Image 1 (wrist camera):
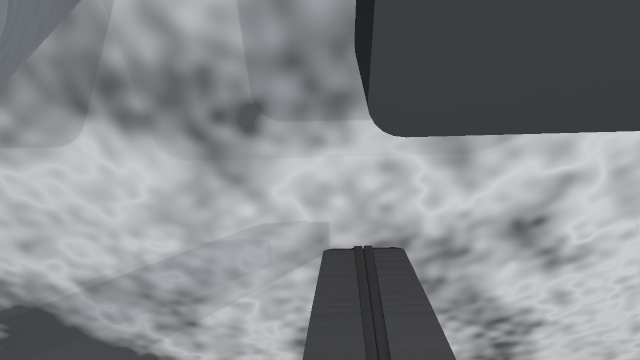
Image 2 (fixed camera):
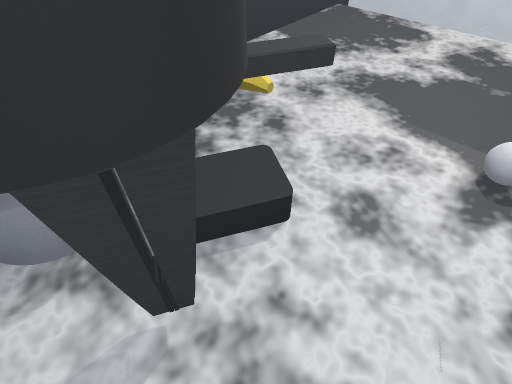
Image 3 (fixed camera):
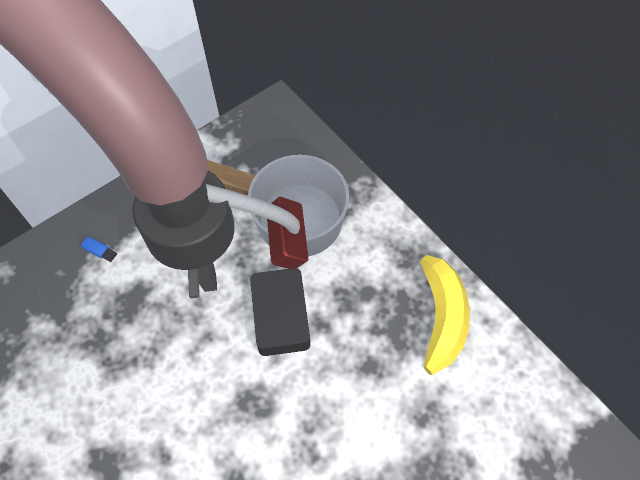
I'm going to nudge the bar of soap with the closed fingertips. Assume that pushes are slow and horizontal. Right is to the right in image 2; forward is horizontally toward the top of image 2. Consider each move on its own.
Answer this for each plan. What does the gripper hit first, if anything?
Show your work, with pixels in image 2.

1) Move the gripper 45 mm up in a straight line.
Path of the gripper's tip: (173, 299) to (150, 248)
Height above the table: 18 mm to 63 mm
Nothing is in the way.
Answer: Nothing

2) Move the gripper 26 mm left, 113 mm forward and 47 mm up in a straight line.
Path of the gripper's tip: (173, 299) to (150, 97)
Height above the table: 18 mm to 64 mm
Nothing is in the way.
Answer: Nothing
